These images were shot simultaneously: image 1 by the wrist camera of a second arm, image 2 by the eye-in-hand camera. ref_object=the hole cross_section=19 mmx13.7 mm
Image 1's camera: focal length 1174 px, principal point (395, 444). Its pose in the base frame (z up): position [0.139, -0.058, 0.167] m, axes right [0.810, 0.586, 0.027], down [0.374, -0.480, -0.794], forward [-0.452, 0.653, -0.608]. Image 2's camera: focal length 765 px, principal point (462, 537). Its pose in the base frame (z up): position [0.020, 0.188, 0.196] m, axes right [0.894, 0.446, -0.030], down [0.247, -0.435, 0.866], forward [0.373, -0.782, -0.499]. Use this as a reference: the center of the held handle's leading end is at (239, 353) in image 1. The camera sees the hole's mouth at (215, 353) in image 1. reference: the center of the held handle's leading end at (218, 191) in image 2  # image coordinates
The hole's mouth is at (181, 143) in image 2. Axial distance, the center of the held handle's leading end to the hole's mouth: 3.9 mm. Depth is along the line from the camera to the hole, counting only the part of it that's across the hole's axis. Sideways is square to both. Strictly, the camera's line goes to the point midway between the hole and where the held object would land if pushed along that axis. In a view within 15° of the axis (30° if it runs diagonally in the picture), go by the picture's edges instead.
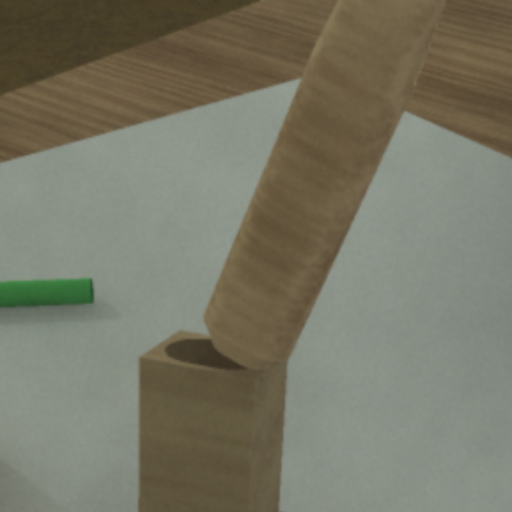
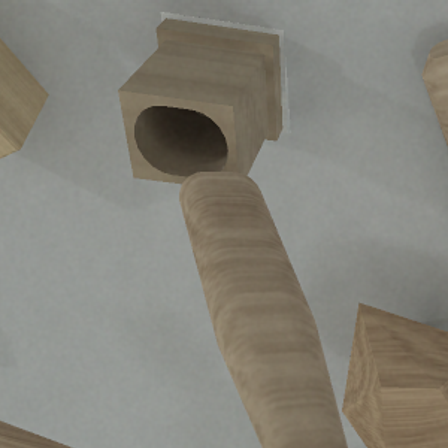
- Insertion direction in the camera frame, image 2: [0.00, -0.73, 0.69]
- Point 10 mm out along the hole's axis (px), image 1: (217, 302)
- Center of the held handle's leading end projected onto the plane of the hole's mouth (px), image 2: (222, 184)

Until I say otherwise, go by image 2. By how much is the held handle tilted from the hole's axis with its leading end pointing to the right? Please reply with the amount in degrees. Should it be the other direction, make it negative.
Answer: -16.9

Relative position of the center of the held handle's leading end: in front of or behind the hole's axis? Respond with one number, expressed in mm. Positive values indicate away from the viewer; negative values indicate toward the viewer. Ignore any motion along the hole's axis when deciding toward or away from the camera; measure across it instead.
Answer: 2
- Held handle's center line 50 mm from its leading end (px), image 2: (262, 318)
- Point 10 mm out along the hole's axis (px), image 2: (168, 162)
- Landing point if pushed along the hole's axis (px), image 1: (238, 373)
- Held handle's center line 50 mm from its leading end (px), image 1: (352, 95)
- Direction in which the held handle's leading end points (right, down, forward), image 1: [-0.42, 0.78, 0.46]

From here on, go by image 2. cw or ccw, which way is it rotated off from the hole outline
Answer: cw

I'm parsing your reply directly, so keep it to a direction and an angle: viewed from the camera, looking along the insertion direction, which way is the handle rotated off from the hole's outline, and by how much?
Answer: clockwise 2.4°
